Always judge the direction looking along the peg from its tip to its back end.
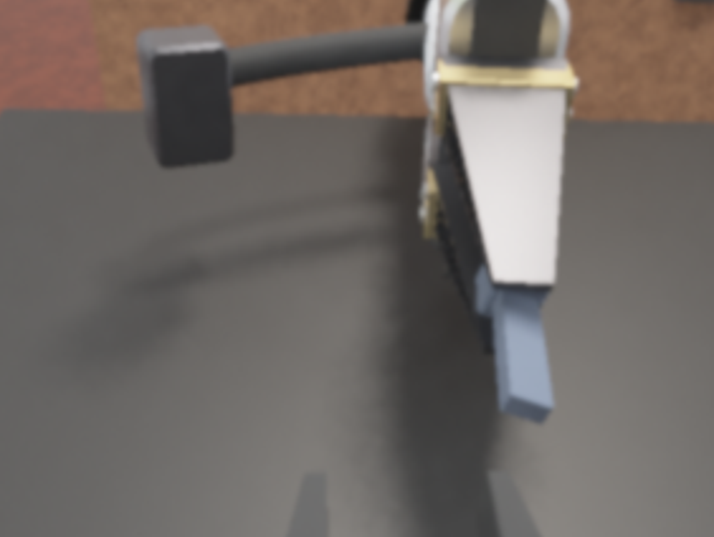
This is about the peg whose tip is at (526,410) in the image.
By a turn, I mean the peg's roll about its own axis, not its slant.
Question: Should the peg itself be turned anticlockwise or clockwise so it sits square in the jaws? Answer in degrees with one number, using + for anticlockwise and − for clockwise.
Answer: 17
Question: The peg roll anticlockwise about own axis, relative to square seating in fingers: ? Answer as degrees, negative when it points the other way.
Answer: -17
